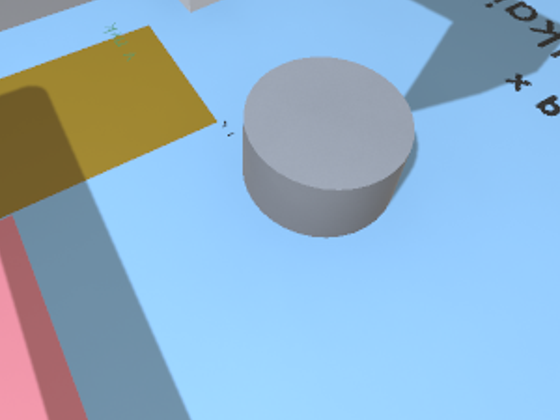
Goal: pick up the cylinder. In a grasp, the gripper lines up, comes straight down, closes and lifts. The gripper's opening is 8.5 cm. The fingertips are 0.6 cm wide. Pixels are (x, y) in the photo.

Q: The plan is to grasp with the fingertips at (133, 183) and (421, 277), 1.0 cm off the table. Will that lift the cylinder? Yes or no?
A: No
